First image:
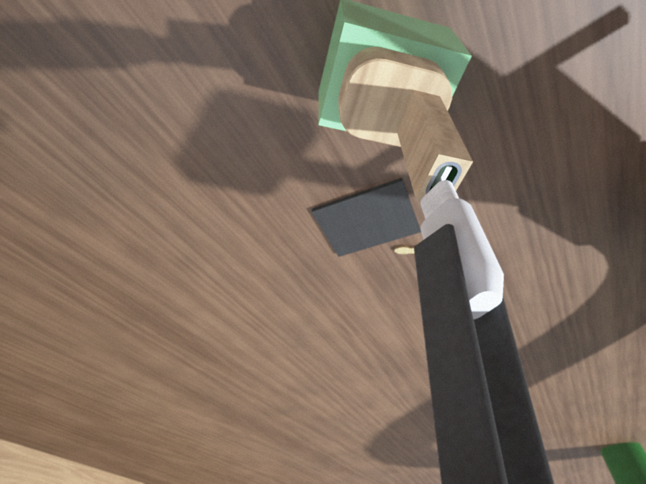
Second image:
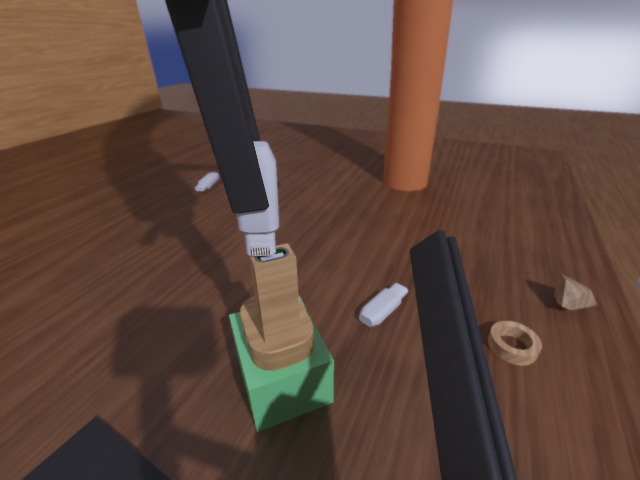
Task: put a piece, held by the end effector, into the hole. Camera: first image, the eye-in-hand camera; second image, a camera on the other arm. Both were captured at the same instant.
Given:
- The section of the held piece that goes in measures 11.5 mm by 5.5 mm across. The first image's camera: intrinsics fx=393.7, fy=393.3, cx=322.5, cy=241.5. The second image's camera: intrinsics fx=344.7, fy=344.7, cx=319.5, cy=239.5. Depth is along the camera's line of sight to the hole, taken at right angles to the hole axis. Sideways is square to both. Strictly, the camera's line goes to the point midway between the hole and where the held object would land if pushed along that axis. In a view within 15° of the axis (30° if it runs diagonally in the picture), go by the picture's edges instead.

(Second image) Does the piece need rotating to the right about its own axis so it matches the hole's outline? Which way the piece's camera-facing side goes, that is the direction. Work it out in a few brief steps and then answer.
Across its tip, its midline runs from (246, 252) to (275, 252)
Matched to the hole, that would run from (247, 255) to (275, 249)
So it's rolled about 20° to the left
So: Yes
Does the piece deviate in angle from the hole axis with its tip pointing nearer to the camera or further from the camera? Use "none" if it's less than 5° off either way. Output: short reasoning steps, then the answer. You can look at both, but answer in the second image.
If it were straight, the piece would be seen about 56° from end-on
It's seen about 57° from end-on
Its back end leans 57 - 56 = 1° further from the camera, so its tip points nearer to the camera
So: none
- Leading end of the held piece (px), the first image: (436, 194)
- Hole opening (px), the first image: (443, 181)
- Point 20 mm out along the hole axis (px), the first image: (460, 225)
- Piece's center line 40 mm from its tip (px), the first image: (474, 295)
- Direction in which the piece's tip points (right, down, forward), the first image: [-0.01, -0.68, 0.73]
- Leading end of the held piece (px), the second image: (261, 252)
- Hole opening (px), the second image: (271, 254)
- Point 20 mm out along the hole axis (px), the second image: (267, 210)
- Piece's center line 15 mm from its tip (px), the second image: (258, 219)
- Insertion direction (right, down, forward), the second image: [0.01, 0.84, 0.54]
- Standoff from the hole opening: 1.7 mm
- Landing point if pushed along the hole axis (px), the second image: (261, 255)
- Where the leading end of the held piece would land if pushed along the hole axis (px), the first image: (435, 190)
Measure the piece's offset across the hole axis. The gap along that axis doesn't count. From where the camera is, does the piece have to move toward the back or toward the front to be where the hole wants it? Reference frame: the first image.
front
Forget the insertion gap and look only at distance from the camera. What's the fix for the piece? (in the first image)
Move it toward the camera.
